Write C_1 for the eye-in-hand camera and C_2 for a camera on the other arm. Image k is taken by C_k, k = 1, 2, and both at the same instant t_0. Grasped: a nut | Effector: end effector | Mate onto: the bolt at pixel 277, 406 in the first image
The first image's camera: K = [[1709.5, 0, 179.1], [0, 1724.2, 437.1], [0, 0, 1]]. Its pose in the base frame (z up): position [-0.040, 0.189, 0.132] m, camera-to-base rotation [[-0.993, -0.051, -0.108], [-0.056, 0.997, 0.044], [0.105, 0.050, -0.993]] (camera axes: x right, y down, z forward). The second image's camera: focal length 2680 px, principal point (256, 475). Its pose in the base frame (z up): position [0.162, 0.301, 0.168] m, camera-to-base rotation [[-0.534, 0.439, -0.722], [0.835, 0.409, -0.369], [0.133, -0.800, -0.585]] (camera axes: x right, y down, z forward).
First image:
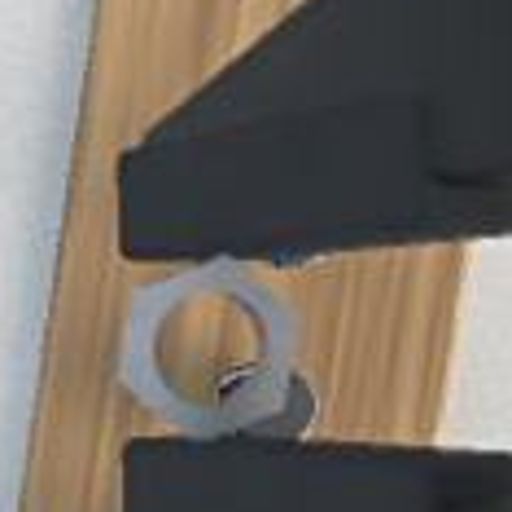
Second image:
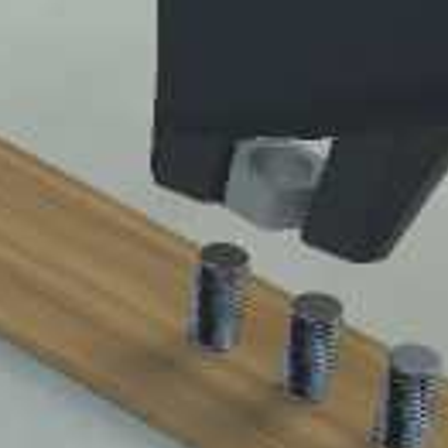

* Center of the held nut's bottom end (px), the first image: (201, 346)
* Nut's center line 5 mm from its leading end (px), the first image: (211, 349)
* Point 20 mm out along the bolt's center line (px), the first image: (332, 417)
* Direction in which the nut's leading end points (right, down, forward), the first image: [-0.11, -0.08, 0.99]
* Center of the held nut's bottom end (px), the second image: (272, 205)
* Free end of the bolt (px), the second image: (318, 305)
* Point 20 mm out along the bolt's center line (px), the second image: (346, 144)
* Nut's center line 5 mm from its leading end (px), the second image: (280, 164)
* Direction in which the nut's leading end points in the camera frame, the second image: [-0.16, 0.79, 0.60]
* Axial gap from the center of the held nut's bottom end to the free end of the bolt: 14.1 mm
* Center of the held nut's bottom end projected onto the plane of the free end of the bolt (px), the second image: (254, 319)
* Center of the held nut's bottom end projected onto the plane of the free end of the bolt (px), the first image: (177, 347)

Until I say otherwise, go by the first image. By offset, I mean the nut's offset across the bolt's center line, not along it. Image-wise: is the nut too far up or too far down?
Too far up
